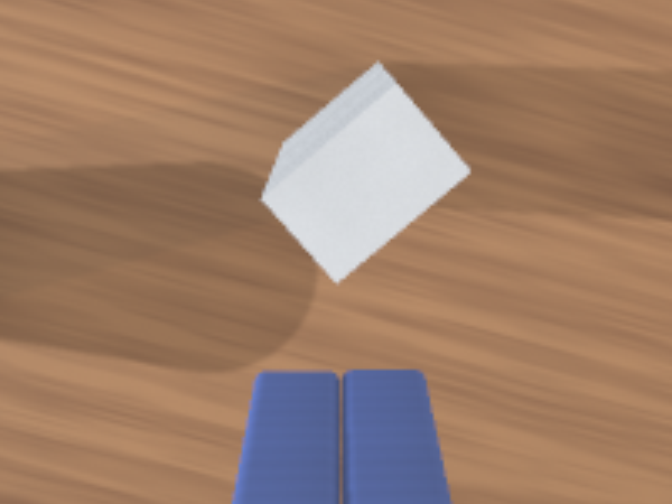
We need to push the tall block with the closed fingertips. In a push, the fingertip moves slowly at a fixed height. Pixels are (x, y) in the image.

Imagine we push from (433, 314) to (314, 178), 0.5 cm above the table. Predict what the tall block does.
It slides, and turns clockwise by about 40° (seen from above).
